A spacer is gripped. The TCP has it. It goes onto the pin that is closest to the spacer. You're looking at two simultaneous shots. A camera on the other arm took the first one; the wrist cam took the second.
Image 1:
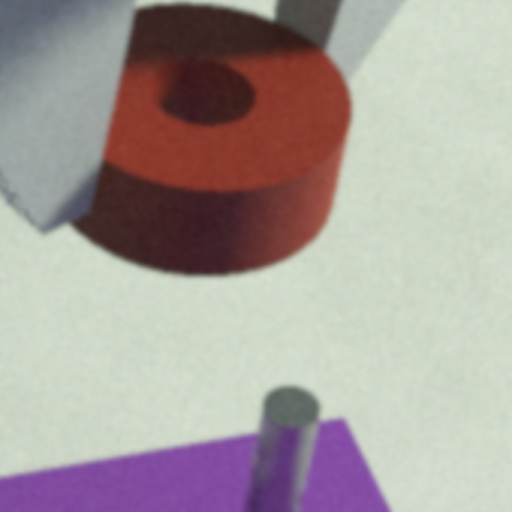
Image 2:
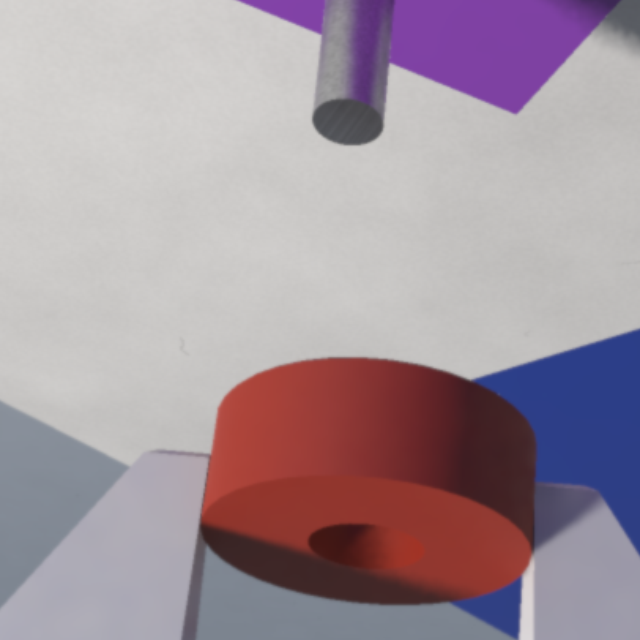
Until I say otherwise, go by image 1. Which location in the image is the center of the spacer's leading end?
[190, 181]
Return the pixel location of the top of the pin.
[291, 406]
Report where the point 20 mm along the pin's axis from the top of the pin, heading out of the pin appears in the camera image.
[319, 267]
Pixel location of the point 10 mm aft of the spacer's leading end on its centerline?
[201, 100]
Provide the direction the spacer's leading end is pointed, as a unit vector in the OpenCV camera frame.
[-0.07, 0.61, 0.79]
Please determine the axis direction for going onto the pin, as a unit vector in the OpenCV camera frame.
[-0.05, 0.61, 0.79]
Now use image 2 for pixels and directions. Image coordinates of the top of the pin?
[347, 122]
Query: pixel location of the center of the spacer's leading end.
[377, 436]
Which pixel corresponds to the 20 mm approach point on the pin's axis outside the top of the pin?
[328, 315]
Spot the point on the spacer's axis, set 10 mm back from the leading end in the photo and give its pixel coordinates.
[367, 536]
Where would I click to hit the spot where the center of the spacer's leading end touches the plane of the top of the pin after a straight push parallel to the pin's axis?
[394, 224]
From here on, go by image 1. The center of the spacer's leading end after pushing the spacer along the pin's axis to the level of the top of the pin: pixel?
[168, 347]
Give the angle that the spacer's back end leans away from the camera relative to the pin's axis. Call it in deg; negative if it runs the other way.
1
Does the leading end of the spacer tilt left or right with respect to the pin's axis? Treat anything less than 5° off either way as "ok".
ok
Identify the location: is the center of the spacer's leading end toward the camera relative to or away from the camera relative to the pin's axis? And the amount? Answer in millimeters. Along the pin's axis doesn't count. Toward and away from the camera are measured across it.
6 mm away
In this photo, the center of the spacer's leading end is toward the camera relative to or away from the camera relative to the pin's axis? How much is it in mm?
6 mm away
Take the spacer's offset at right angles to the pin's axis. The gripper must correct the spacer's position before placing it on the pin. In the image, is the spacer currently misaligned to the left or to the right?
To the left
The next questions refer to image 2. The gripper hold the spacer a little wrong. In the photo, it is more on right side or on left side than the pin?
Right side
